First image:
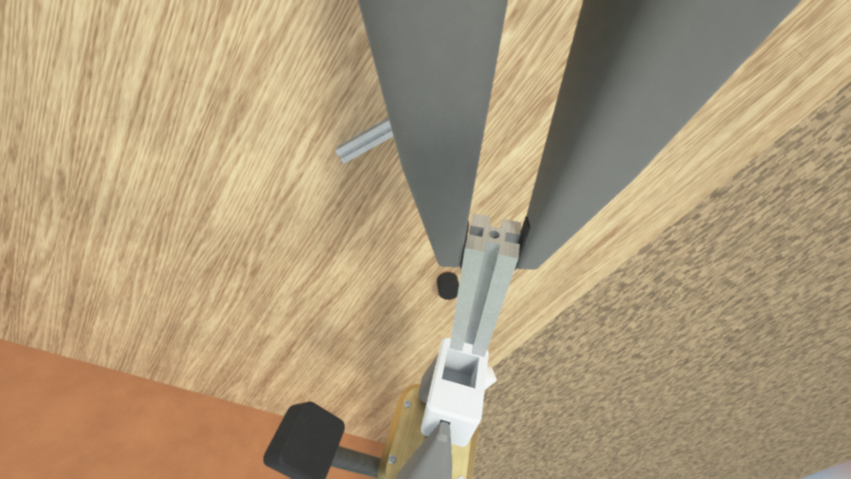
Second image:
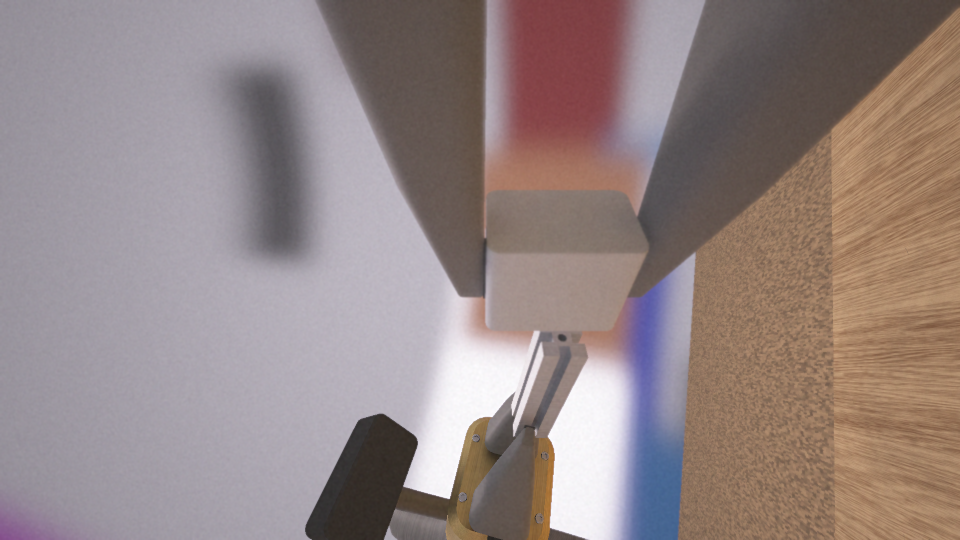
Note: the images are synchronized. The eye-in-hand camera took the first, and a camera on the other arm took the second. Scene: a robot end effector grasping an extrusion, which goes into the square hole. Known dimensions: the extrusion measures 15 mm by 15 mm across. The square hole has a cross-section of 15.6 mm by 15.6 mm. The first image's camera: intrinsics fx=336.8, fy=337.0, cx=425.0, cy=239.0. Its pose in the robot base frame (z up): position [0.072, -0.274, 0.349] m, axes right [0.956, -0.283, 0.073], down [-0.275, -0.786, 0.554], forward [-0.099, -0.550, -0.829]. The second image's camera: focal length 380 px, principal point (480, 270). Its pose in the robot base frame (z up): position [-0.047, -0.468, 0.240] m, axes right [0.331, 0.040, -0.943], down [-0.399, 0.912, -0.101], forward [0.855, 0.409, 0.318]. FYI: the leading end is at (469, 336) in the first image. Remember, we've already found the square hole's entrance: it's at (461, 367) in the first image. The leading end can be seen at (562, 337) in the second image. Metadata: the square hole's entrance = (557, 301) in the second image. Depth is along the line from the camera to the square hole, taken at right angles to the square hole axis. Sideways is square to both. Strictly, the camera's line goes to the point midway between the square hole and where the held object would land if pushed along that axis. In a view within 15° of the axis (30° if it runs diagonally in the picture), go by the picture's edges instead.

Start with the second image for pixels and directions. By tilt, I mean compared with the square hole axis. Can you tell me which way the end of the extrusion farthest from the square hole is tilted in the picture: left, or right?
Left

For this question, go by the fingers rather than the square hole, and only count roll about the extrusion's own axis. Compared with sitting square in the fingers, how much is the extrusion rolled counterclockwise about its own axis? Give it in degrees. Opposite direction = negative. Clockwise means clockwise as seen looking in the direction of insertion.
-13

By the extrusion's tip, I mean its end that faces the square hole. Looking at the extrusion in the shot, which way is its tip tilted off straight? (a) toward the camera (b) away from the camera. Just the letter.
b

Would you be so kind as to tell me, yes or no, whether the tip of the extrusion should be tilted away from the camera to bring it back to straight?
No
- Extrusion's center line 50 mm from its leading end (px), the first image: (487, 264)
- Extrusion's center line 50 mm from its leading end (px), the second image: (534, 406)
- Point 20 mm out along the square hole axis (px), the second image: (548, 337)
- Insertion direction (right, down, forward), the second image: [0.00, -0.68, -0.74]
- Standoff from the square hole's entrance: 20 mm
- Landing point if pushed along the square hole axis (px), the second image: (572, 302)
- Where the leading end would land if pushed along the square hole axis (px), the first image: (461, 358)

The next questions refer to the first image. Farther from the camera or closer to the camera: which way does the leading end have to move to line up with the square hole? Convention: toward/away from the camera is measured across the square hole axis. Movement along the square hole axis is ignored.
Closer

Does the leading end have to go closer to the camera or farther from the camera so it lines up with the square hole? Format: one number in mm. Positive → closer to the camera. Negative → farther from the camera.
4
